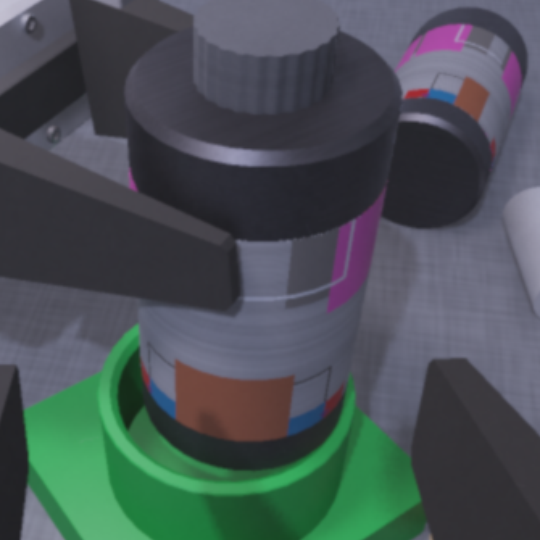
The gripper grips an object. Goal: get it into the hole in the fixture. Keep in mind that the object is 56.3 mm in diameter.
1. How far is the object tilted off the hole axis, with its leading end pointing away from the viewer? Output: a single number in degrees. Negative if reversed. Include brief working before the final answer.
Leading end at x=242, y=394
50 mm back along its center line: x=250, y=260
If it were straight, that would be at x=248, y=262
The difference has a component of 2.3 px away from the viewer
At about 2.76 px/mm, that's 2.3 / 2.76 = 0.8 mm
Its tail end leans asin(0.8 / 50) = 1° that way, so its leading end points toward the viewer
Answer: -1

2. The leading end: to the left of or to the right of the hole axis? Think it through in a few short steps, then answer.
Leading end at x=242, y=394, hole at x=225, y=386
Gap along the axis ≈ 0.6 mm
Pushed straight in, it lands at x=242, y=395
Its miss has a component of 17.1 px to the right
Scale that way ≈ 3.51 px/mm
Offset = 17.1 / 3.51 = 4.9 mm
Answer: right

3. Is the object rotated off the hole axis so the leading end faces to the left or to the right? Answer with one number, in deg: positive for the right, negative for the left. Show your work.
Leading end at x=242, y=394
50 mm back along its center line: x=250, y=260
If it were straight, that would be at x=248, y=262
The difference has a component of 1.9 px to the right
At about 4.14 px/mm, that's 1.9 / 4.14 = 0.5 mm
Its tail end leans asin(0.5 / 50) = 1° that way, so its leading end points to the left
Answer: -1
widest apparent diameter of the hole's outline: 219 px
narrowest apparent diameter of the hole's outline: 167 px
